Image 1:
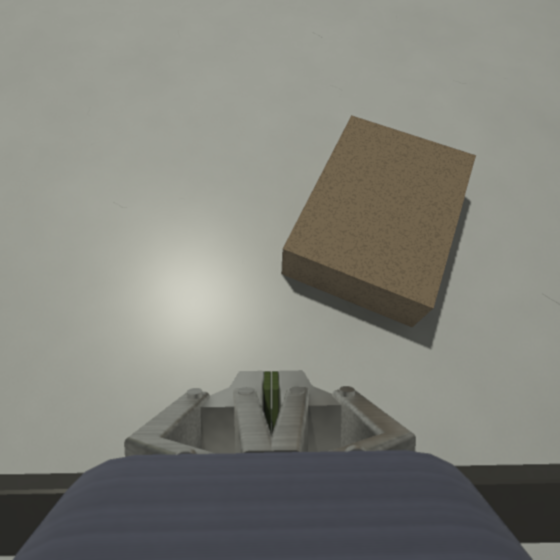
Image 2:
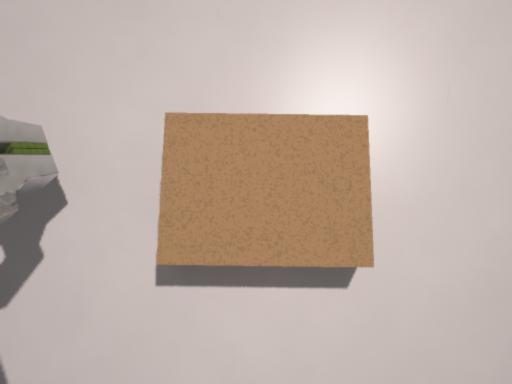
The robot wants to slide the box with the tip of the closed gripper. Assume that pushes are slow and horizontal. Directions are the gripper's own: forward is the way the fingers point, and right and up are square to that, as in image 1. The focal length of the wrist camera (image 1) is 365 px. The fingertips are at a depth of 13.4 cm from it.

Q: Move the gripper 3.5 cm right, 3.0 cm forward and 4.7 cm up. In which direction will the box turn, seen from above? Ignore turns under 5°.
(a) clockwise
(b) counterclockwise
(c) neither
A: c

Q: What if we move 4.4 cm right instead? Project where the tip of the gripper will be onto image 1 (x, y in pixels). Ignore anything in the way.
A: (390, 390)

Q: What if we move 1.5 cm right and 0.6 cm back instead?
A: (313, 399)
